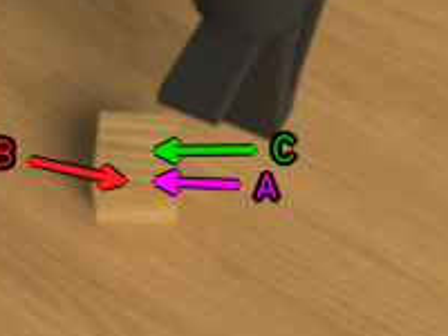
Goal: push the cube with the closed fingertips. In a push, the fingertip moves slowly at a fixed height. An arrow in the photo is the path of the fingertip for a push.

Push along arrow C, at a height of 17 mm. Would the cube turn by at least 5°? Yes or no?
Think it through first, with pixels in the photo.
The push goes from [252, 149] to [158, 151].
In the photo, it goes mostly left.
The center of mass is at [138, 169].
The push's line passes above the center of mass.
Pushing left, above the center of mass, turns it counterclockwise.
Answer: Yes
